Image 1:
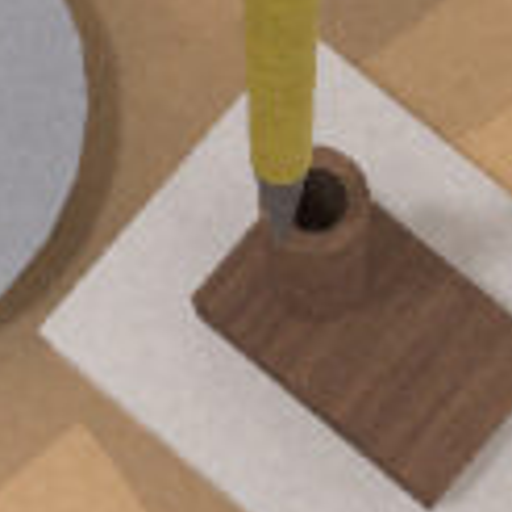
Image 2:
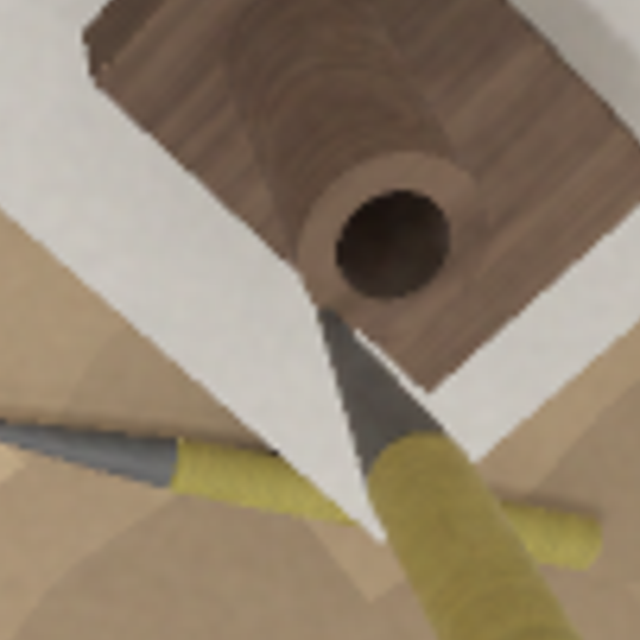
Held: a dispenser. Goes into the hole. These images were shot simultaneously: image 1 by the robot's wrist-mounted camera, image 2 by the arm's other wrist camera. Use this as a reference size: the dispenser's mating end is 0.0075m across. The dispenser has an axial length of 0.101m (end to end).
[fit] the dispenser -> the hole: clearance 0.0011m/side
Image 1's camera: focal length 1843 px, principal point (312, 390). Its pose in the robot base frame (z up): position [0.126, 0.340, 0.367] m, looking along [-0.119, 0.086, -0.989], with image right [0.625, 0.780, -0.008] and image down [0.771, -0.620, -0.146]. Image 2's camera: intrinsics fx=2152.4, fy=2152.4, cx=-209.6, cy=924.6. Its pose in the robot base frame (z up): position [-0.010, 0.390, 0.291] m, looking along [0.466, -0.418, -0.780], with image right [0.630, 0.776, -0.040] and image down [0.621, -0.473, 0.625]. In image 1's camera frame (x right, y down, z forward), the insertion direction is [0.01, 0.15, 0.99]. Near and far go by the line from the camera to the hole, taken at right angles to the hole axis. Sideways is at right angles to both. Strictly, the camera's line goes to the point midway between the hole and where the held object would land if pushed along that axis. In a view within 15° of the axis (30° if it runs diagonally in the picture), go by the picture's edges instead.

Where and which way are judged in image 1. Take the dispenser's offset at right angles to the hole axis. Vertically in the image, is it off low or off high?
Low

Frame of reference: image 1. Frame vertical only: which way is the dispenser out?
Toward the bottom

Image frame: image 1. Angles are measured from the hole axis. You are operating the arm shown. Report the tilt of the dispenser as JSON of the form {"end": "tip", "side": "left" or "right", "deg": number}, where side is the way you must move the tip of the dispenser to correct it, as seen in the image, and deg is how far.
{"end": "tip", "side": "right", "deg": 2}

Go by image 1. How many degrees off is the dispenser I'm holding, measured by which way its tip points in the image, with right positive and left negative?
-2°

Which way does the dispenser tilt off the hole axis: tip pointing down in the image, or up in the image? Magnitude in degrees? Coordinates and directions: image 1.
down, 4°

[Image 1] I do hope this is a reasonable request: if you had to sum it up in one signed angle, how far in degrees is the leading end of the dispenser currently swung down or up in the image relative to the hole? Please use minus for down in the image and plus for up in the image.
-4°

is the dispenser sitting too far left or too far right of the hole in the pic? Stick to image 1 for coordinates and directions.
too far left

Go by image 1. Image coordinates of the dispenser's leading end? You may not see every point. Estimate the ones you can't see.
(280, 241)

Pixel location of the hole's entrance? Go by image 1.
(314, 199)

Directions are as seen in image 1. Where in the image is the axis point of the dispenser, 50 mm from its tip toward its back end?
(280, 117)

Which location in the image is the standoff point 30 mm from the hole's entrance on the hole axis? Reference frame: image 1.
(312, 141)

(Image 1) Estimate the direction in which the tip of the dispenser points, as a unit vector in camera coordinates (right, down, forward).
[-0.02, 0.21, 0.98]

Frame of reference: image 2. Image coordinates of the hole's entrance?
(393, 246)

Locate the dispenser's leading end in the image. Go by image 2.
(325, 314)

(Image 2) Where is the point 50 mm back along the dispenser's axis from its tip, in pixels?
(461, 557)

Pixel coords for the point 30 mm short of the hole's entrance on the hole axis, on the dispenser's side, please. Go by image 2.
(463, 395)

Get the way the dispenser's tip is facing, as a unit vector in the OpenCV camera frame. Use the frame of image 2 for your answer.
[0.01, -0.57, 0.82]

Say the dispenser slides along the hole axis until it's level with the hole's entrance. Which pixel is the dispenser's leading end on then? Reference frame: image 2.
(325, 313)

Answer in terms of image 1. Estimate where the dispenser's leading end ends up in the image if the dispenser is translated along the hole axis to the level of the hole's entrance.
(280, 242)

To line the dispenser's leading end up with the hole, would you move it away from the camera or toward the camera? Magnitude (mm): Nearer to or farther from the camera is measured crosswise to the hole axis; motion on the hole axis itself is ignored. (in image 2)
toward, 3.0 mm

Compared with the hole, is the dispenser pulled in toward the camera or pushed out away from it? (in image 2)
Pushed out
